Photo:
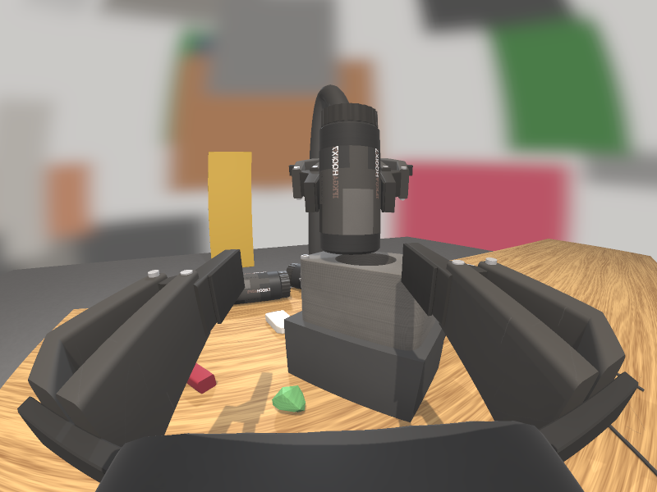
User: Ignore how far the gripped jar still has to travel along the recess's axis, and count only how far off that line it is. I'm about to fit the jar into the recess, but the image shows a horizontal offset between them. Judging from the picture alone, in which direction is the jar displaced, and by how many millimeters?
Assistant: Left, 11.2 mm.
